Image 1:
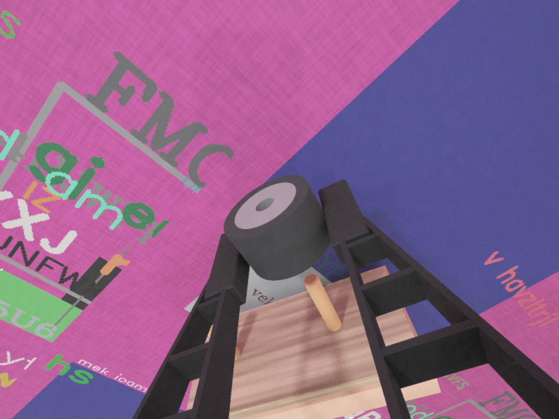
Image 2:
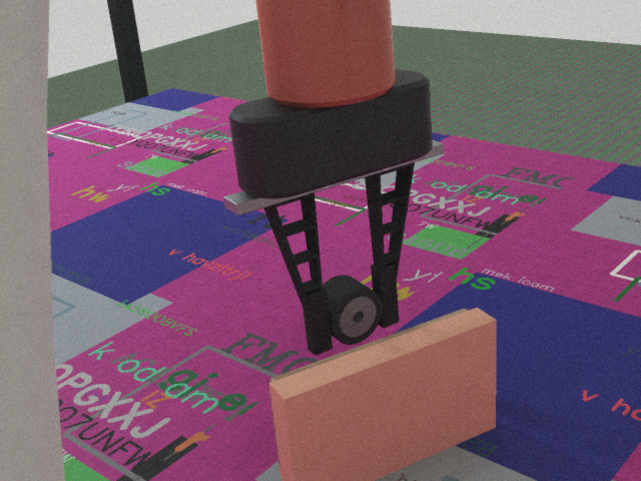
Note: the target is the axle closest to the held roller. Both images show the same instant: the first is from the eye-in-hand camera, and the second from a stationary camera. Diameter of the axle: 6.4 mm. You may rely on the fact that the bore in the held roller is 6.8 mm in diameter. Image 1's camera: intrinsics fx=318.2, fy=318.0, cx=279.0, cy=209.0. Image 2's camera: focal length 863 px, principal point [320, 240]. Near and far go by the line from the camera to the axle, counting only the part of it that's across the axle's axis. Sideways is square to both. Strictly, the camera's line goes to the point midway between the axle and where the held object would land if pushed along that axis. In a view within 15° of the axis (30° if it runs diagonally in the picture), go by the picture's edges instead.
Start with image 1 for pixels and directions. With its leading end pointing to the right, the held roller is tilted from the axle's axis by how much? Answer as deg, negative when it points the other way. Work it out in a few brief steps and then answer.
Leading end at [292, 246]
20 mm back along its center line: [265, 205]
If it were straight, that would be at [269, 203]
The difference has a component of 4.7 px to the left
At about 3.01 px/mm, that's 4.7 / 3.01 = 1.6 mm
Its tail end leans asin(1.6 / 20) = 5° that way, so its leading end points to the right
Answer: 5
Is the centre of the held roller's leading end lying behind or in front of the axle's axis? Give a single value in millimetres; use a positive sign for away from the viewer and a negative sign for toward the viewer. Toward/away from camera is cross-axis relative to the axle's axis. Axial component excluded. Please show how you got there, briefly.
Image 1: leading end at [292, 246], axle at [310, 278]
Image 2: leading end at [358, 317], axle at [379, 345]
Let g be the gap along the axis, d the offset away from image 1's camera, and s the offset to the right in image 1
s ≈ -0.3 mm
In image 1 it looks 12.9 mm out along the axis: 0.74 g + 0.67 d = 12.9
In image 2 it looks 17.8 mm out along the axis: 0.68 g - 0.45 d - 0.58 s = 17.8
Solving: g = 22.3 mm, d = -5.4 mm
Answer: -5.4
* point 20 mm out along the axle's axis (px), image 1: [291, 243]
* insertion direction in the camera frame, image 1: [0.40, 0.78, 0.48]
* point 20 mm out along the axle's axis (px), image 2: [359, 328]
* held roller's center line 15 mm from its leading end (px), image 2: [342, 306]
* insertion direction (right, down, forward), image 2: [0.47, 0.34, -0.82]
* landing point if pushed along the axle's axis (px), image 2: [380, 335]
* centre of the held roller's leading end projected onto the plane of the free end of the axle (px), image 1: [313, 287]
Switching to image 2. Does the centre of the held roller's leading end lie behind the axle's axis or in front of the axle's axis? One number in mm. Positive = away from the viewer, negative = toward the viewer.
-3.6
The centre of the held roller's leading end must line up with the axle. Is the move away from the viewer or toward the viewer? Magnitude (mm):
3.6 mm away
